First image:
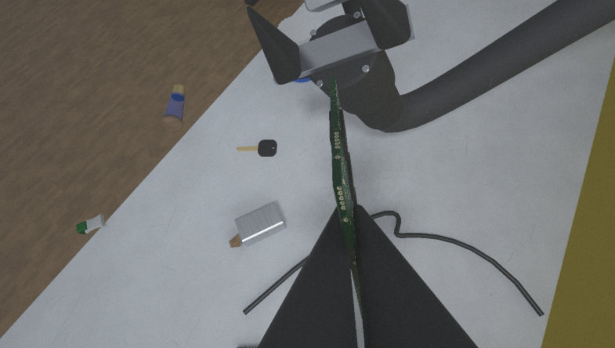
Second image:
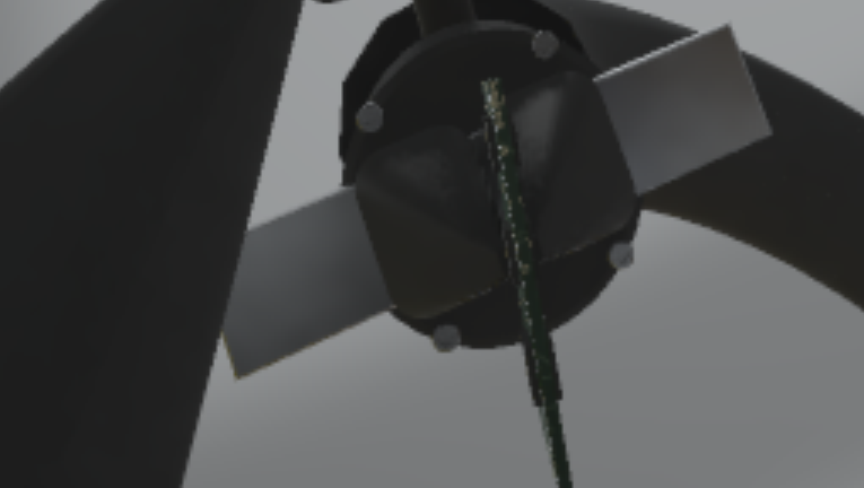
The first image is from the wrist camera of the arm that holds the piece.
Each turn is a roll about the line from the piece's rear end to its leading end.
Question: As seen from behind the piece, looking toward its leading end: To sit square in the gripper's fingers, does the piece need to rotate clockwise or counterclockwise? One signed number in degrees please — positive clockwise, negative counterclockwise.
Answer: 10
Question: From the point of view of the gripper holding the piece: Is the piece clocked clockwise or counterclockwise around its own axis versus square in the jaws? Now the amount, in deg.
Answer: counterclockwise, 10 deg
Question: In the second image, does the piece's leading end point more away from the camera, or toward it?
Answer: toward
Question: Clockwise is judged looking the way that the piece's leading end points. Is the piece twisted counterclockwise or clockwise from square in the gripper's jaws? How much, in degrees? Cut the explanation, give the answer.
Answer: counterclockwise, 10 deg
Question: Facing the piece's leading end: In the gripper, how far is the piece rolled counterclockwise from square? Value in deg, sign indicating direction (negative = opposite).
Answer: -10
